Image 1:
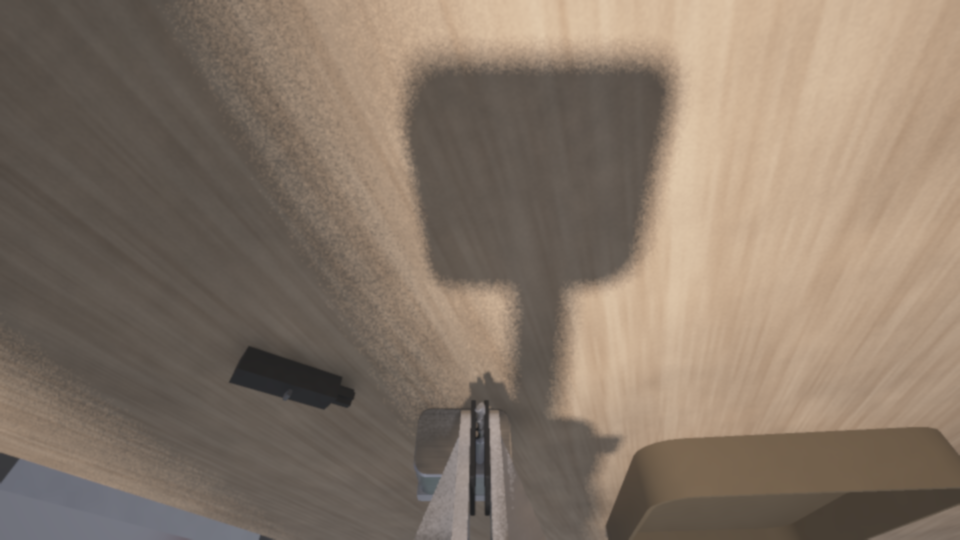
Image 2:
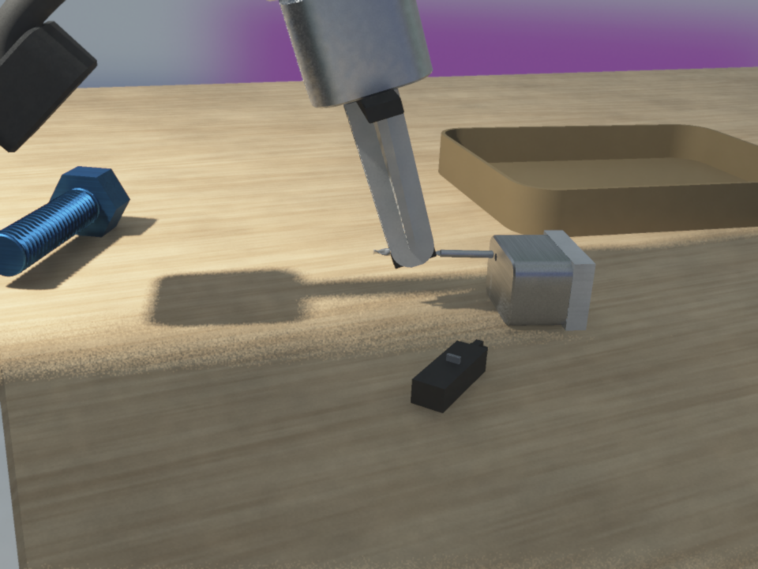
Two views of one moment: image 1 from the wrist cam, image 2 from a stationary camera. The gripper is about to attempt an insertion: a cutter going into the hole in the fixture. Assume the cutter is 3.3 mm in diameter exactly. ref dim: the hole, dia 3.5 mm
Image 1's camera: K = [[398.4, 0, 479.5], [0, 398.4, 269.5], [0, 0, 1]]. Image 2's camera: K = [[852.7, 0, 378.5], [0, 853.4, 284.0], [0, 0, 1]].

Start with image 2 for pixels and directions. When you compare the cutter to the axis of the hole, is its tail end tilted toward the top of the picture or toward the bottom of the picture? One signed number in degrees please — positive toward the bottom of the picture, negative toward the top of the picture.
-1
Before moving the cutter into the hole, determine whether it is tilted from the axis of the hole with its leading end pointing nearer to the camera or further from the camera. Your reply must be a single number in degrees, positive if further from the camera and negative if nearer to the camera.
2
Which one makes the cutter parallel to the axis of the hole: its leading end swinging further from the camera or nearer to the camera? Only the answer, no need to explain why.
Nearer
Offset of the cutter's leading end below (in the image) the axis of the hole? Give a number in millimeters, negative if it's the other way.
-1.1
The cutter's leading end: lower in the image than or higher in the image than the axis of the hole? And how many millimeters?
Higher, 1.1 mm
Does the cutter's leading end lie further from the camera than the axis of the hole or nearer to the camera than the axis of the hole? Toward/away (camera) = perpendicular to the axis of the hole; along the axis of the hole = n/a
Nearer
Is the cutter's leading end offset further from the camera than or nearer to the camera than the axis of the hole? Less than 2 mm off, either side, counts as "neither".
neither
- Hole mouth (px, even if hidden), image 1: [481, 457]
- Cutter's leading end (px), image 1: [479, 459]
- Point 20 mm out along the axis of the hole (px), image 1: [483, 438]
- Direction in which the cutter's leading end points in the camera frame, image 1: [0.00, 0.67, 0.74]
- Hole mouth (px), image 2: [495, 257]
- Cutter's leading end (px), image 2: [492, 254]
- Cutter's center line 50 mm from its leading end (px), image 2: [377, 251]
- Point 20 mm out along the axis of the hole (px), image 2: [450, 257]
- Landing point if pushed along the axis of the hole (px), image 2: [496, 254]
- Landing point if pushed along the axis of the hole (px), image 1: [479, 461]
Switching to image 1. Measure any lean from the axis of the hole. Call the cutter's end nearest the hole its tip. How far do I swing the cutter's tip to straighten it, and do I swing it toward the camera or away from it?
2°, toward the camera
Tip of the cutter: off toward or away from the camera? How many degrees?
Away, 2°
